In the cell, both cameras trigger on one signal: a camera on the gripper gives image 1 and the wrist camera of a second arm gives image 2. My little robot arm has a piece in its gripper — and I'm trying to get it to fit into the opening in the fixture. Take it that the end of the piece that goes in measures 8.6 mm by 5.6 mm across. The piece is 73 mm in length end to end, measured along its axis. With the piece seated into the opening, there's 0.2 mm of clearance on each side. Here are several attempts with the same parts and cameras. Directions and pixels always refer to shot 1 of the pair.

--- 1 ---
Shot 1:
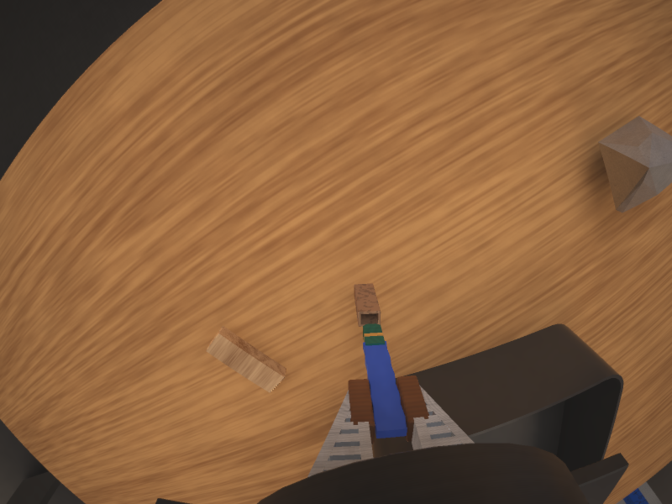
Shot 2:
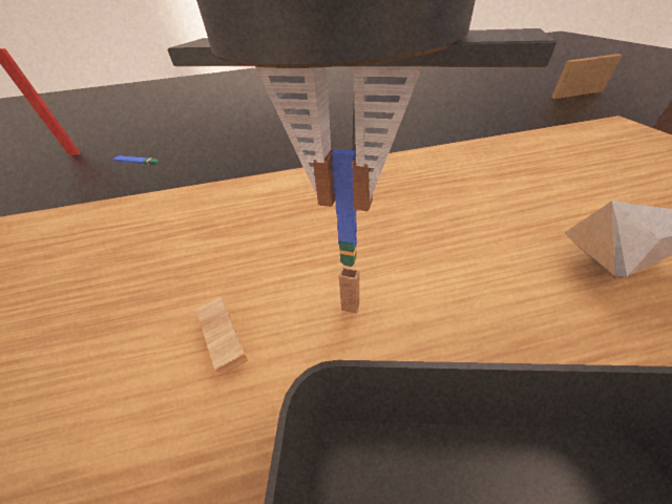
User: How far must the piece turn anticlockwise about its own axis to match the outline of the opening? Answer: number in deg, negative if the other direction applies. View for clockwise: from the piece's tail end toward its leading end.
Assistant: 0
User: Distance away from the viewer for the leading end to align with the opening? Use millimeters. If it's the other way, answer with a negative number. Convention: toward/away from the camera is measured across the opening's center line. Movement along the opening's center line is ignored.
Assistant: 0.0
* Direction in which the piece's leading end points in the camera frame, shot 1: [-0.01, -0.29, 0.96]

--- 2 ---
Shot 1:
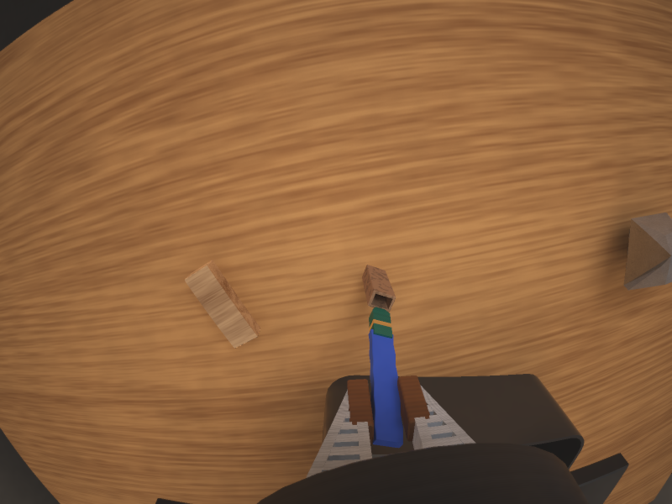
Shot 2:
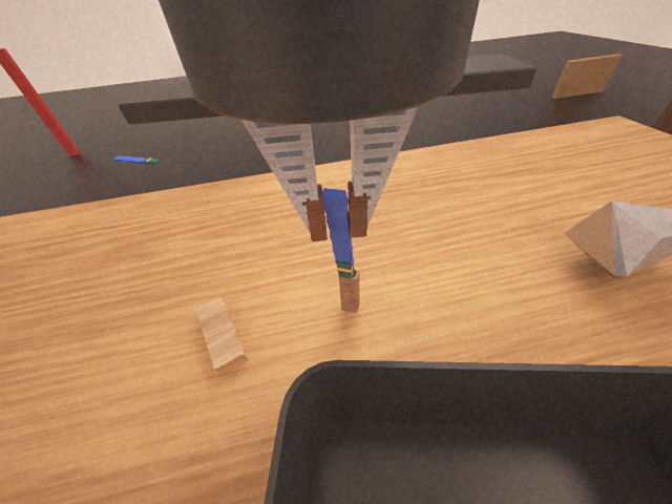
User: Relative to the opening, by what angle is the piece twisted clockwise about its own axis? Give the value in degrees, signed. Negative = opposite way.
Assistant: -2
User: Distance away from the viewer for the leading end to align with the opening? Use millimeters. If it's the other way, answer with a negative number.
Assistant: -3.4
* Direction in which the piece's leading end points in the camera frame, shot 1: [0.05, -0.48, 0.87]

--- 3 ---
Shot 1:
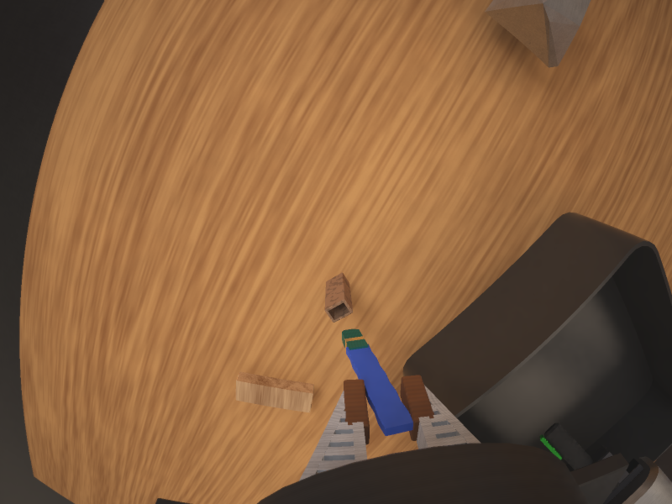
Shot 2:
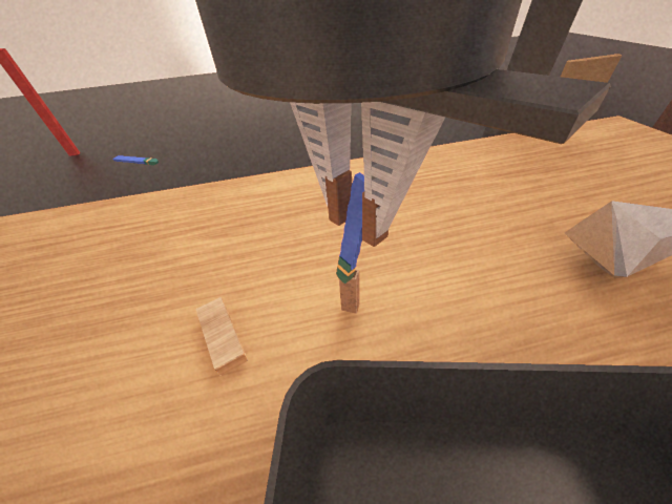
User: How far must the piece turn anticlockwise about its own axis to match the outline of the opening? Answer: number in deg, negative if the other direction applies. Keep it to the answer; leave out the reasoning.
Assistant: 29
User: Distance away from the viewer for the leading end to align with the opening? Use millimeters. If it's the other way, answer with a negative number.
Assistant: -9.4
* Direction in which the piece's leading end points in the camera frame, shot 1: [-0.19, -0.24, 0.95]

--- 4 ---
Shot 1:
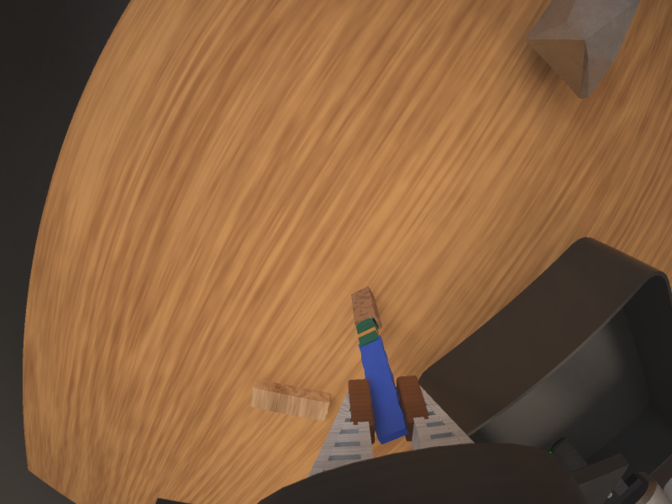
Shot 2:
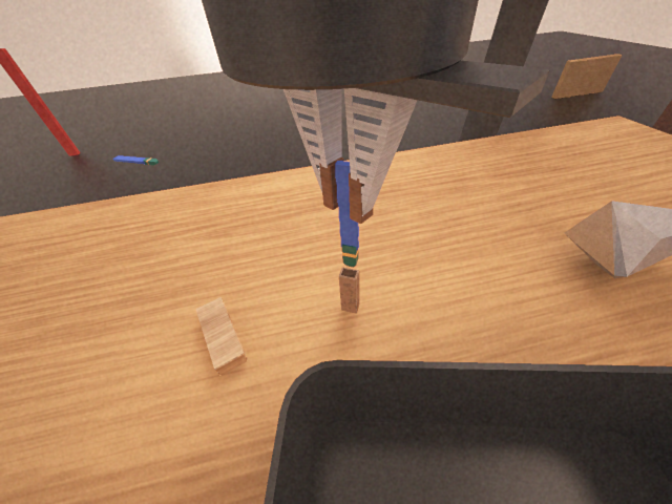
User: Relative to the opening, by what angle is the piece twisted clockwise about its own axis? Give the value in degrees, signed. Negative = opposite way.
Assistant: 1
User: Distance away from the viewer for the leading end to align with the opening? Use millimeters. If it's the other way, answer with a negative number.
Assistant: 4.2
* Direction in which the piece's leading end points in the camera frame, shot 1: [-0.06, -0.34, 0.94]

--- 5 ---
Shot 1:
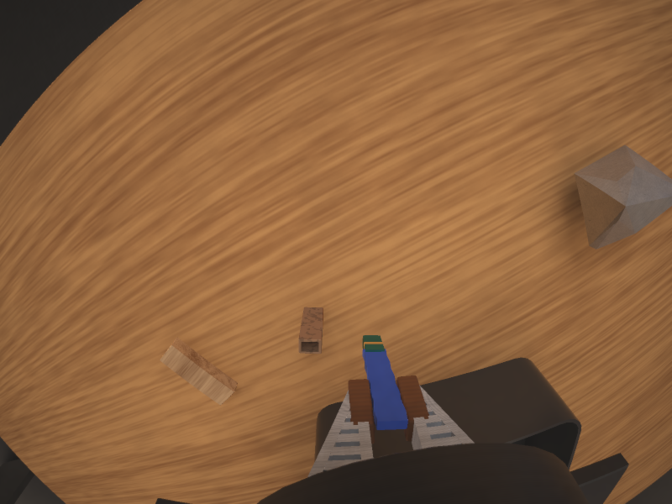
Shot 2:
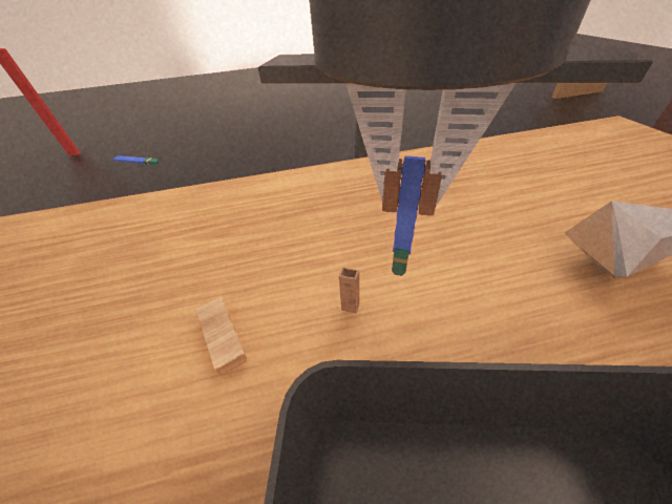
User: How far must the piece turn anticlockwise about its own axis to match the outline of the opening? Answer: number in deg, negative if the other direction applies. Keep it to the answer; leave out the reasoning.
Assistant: 0
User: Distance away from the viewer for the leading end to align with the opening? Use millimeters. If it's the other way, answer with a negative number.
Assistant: 4.6
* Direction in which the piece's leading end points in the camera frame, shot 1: [-0.01, -0.16, 0.99]

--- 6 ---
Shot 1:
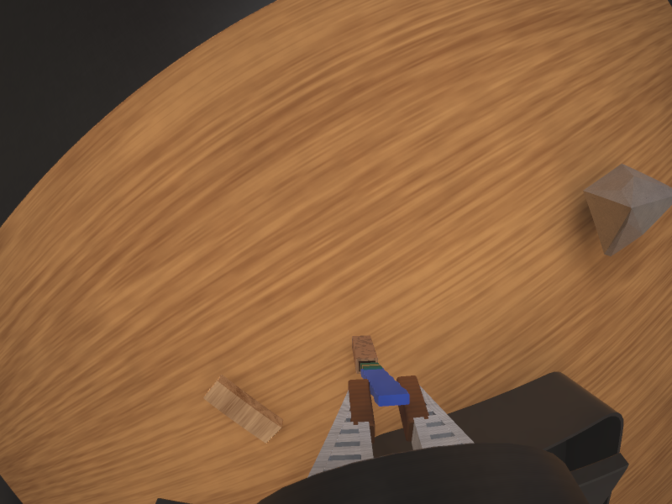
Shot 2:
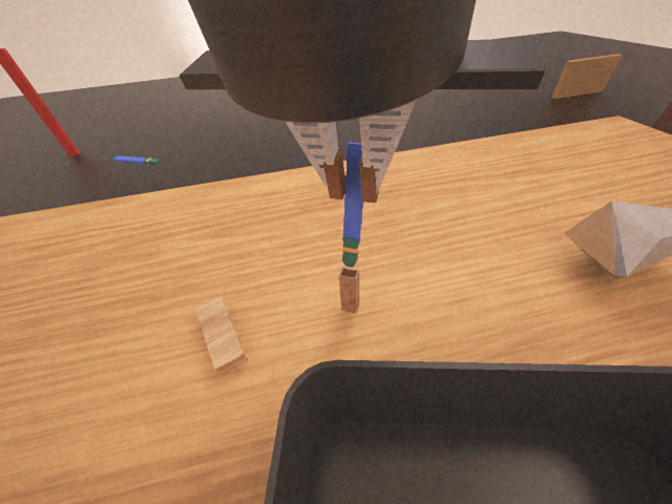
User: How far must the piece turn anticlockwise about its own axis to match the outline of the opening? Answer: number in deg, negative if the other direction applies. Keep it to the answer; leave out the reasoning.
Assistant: 1
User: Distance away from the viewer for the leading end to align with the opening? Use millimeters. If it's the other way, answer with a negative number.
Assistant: 1.7
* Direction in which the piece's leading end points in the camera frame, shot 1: [-0.02, 0.18, 0.98]
